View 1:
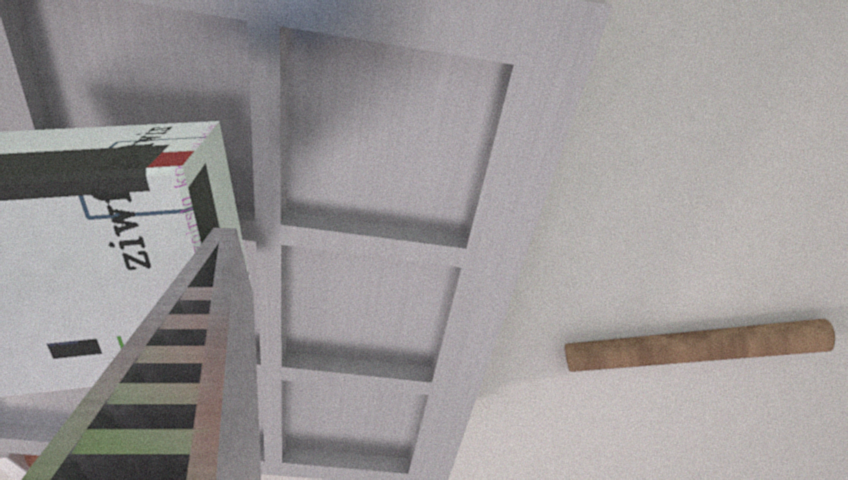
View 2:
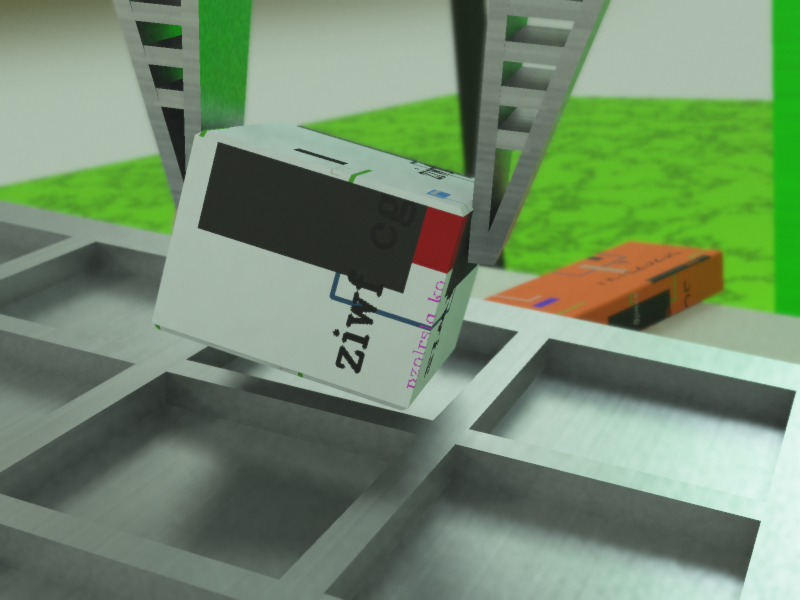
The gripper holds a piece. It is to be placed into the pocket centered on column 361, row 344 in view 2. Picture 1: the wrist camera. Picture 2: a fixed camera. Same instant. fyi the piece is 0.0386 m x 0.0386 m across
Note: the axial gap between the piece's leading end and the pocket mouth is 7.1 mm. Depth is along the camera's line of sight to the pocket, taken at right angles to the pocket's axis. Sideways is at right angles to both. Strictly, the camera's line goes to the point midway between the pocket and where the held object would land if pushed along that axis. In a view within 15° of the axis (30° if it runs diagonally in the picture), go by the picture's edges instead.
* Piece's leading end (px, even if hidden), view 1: x=141, y=217
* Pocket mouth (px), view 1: x=140, y=117
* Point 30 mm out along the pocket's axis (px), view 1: x=48, y=193
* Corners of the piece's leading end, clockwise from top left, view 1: x=9, y=135, x=216, y=124, x=247, y=284, x=74, y=300
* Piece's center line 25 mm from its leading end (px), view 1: x=90, y=279
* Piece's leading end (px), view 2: x=314, y=342
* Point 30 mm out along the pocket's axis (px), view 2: x=373, y=173
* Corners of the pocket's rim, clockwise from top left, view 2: x=185, y=359, x=306, y=286, x=518, y=331, x=433, y=420
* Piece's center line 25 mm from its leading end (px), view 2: x=355, y=187
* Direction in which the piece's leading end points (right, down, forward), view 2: [-0.26, 0.94, 0.23]
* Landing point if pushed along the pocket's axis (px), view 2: x=312, y=384
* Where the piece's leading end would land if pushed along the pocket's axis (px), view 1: x=156, y=200

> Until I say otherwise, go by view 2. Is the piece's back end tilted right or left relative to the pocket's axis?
Right

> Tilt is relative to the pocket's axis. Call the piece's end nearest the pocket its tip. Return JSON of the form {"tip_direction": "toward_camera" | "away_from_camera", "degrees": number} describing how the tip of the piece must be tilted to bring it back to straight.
{"tip_direction": "away_from_camera", "degrees": 6}

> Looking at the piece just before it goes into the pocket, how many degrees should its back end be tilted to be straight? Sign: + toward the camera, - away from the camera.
+6°

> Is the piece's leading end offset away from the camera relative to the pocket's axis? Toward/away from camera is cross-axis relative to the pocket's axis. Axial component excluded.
No

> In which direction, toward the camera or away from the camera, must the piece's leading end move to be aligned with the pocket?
Away

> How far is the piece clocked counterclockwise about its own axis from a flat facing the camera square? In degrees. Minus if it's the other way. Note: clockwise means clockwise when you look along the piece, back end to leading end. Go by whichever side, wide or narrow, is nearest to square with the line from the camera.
-12

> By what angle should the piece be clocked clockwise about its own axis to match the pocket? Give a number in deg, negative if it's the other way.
9

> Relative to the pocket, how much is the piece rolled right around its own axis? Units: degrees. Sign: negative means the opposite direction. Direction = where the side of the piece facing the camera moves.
9

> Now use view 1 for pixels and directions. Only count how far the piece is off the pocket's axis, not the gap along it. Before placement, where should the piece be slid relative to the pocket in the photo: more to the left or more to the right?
It should be slid more to the left.
